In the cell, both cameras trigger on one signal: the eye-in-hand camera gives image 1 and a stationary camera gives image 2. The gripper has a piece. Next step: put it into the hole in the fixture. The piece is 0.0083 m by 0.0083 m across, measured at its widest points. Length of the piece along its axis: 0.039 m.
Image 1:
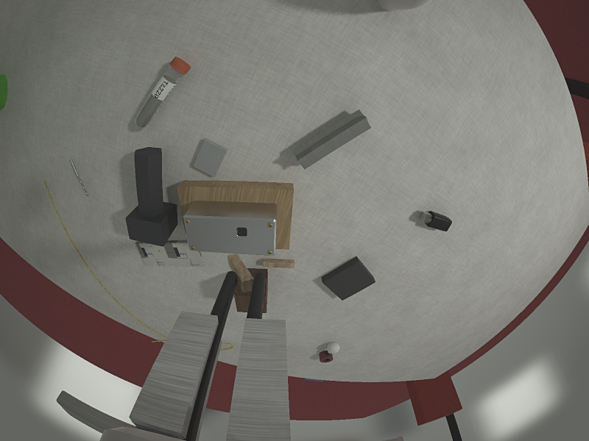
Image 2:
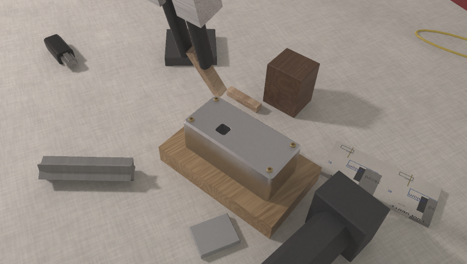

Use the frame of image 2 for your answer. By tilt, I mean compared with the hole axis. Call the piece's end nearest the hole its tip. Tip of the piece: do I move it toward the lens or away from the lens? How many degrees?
Away from the lens, 5°
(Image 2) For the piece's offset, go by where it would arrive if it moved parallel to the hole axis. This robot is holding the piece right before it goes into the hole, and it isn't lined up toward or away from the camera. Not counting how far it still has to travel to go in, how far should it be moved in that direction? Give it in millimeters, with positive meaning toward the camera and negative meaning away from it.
-3.4 mm
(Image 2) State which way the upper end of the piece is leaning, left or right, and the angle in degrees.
Left, 28 degrees
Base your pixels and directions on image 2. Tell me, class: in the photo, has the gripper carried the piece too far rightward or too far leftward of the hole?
It has carried it too far leftward.
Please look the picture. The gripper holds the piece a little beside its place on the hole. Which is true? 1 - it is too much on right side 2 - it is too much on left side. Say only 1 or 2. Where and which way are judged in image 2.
2
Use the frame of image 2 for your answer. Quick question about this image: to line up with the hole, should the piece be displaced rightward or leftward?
It should be displaced rightward.
